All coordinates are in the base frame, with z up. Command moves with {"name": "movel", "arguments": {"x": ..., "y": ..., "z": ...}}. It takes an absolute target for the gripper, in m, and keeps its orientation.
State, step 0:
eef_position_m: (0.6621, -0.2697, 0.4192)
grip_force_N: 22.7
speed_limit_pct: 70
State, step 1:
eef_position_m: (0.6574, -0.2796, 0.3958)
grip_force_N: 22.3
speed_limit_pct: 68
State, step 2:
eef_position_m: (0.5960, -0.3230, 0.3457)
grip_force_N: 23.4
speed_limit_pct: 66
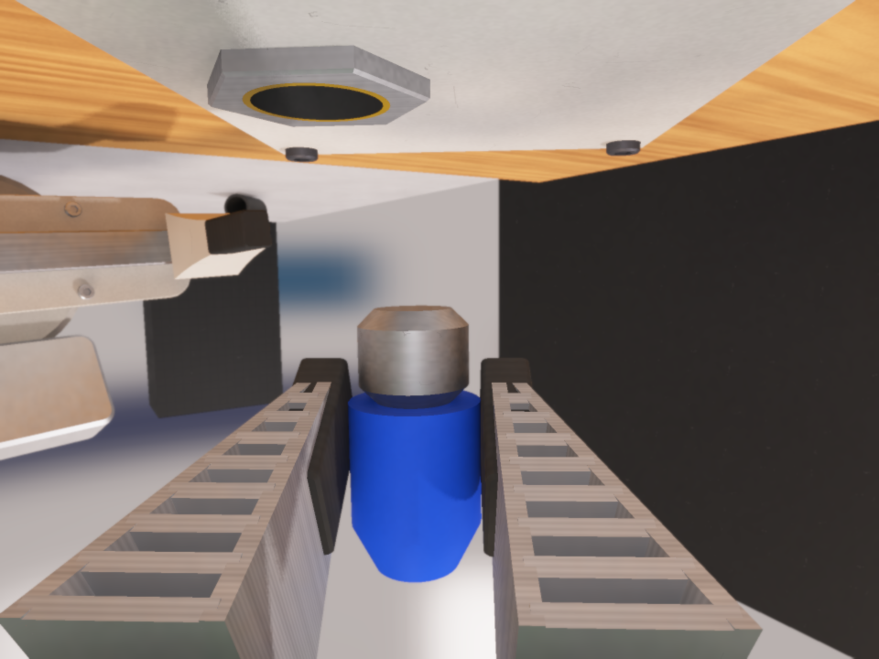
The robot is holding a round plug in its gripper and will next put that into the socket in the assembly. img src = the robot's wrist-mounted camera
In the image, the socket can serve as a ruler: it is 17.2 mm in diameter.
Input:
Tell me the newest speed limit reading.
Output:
66%
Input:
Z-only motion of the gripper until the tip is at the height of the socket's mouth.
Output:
{"name": "movel", "arguments": {"x": 0.5960, "y": -0.3230, "z": 0.3180}}
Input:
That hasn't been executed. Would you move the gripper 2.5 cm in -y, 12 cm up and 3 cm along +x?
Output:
{"name": "movel", "arguments": {"x": 0.6260, "y": -0.3480, "z": 0.4657}}
